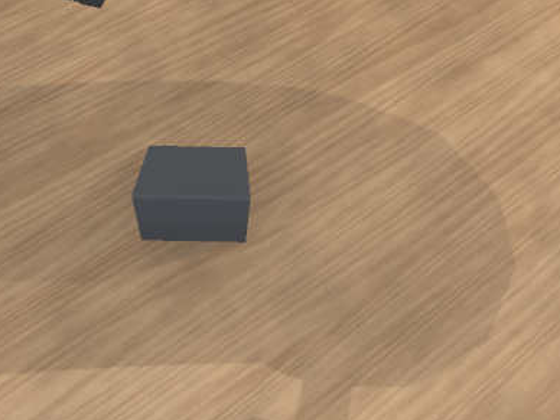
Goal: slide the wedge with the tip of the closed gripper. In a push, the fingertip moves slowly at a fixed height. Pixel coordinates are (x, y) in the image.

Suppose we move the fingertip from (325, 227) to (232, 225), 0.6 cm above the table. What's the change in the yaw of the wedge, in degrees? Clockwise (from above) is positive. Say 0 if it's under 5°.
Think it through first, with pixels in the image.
In the image, it goes mostly left.
The center of mass is at (194, 192). Projected to the push's height, it's at (194, 200).
The push's line passes below the center of mass.
Pushing left, below the center of mass, turns it clockwise.
Answer: 26
